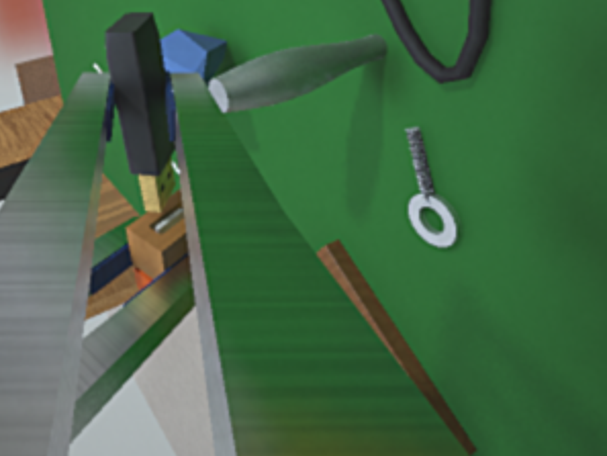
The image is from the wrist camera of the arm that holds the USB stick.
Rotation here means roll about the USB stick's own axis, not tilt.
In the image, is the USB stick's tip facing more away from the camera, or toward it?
away

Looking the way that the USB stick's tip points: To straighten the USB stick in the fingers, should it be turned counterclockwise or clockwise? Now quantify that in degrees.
counterclockwise, 22°

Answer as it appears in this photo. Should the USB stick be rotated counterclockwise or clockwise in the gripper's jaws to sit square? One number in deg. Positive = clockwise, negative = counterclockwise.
-22
